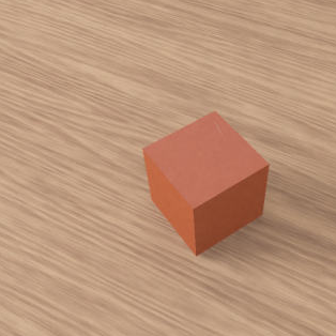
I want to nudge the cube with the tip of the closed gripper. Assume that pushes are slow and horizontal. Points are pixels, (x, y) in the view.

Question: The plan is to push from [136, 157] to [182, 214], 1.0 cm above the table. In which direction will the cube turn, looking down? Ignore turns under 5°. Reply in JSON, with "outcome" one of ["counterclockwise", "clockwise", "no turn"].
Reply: {"outcome": "counterclockwise"}
